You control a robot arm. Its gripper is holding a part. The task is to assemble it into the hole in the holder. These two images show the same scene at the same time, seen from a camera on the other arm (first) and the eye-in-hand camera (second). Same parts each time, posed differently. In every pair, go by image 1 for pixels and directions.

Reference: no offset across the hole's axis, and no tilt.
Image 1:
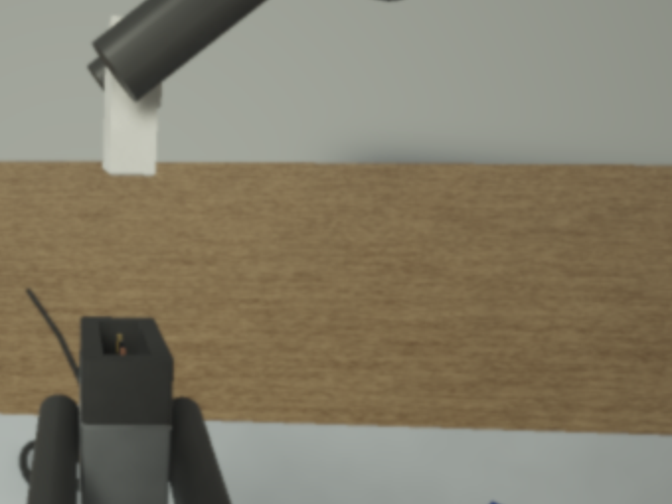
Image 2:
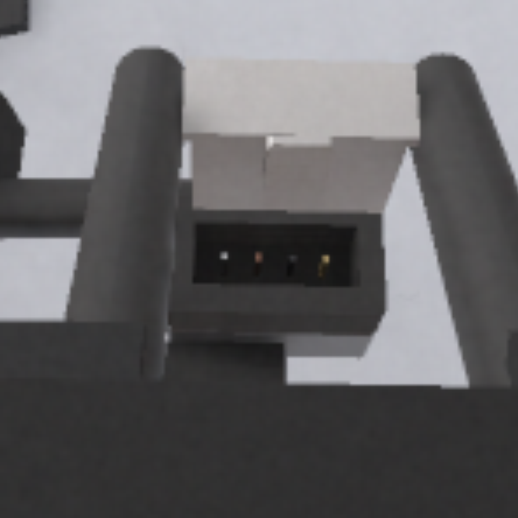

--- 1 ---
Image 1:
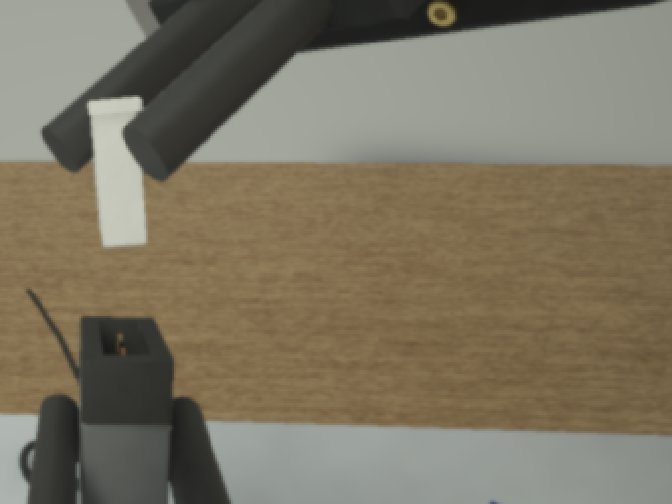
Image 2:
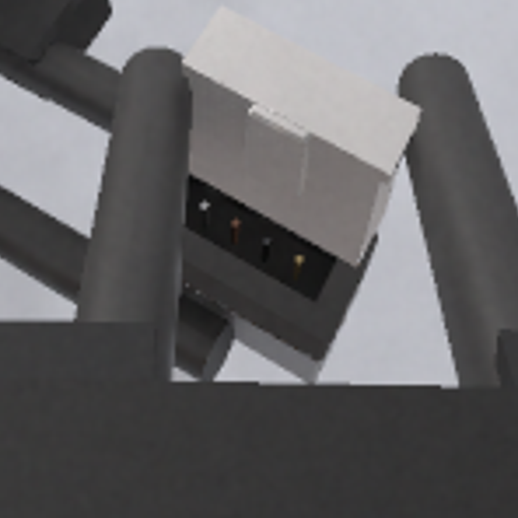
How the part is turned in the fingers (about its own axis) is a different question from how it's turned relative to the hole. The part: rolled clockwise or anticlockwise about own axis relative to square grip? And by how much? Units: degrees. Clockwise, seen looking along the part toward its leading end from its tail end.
29 deg clockwise

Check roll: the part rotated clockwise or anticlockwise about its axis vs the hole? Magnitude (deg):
1 deg clockwise

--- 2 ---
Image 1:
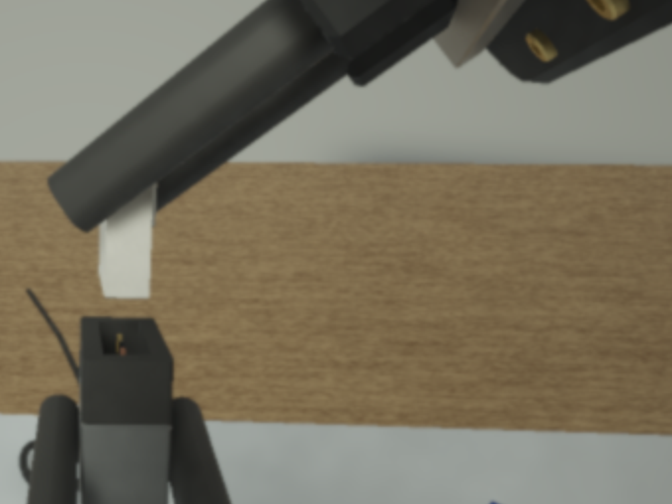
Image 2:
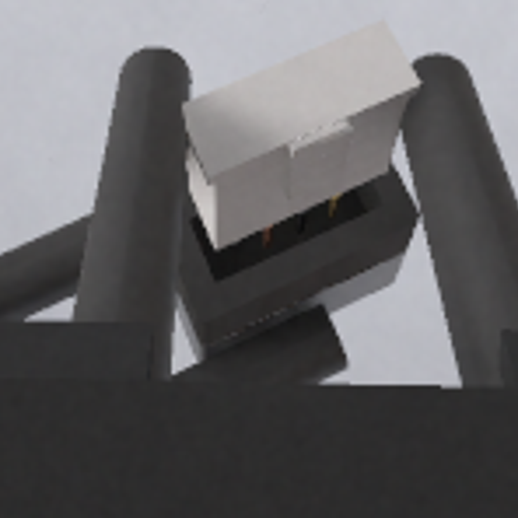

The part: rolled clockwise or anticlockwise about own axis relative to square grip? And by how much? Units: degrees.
25 deg anticlockwise

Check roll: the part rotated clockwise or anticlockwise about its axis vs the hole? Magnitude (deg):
0 deg

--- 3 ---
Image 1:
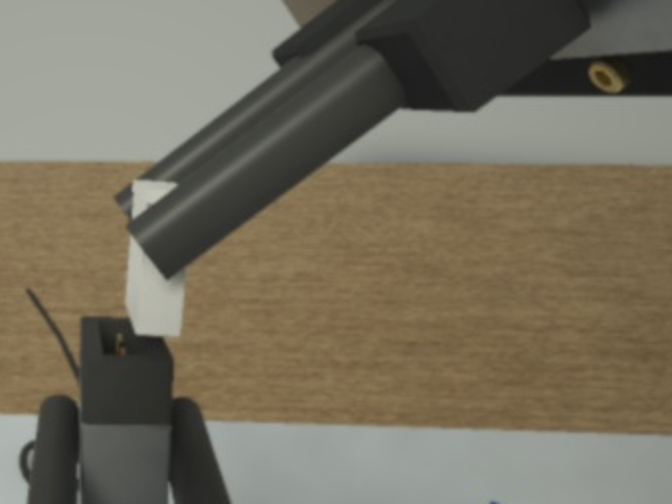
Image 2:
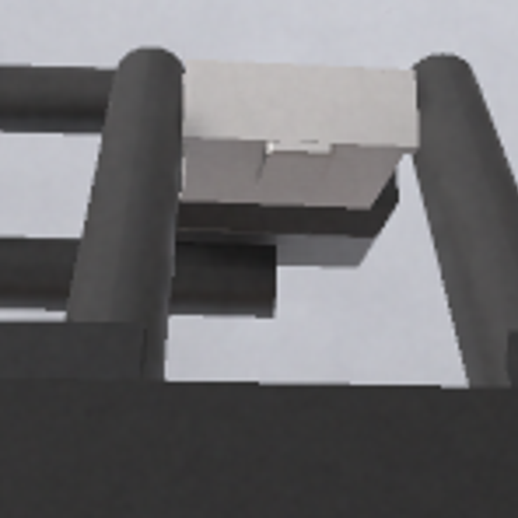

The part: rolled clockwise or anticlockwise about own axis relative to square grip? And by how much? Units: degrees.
0 deg

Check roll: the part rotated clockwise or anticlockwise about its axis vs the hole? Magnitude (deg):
0 deg

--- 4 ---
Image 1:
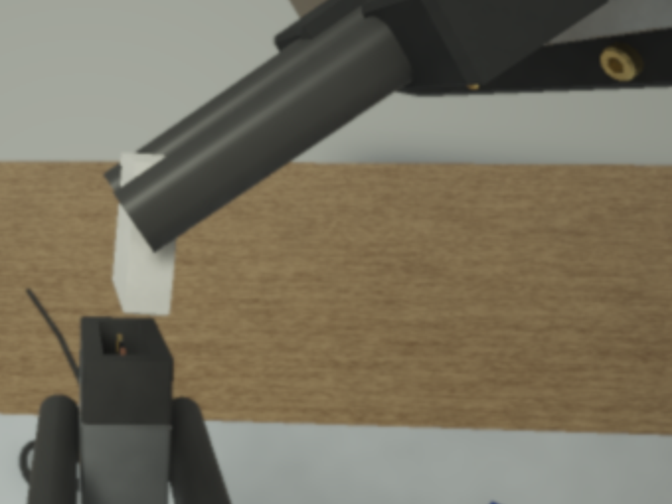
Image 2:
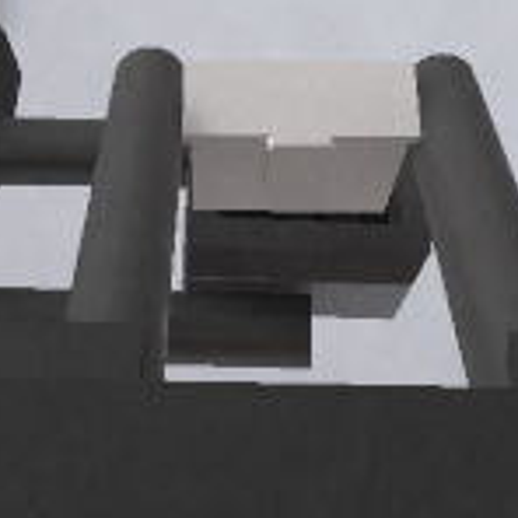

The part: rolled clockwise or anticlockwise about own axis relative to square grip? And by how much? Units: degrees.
1 deg anticlockwise

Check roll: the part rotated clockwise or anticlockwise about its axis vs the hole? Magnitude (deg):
1 deg anticlockwise
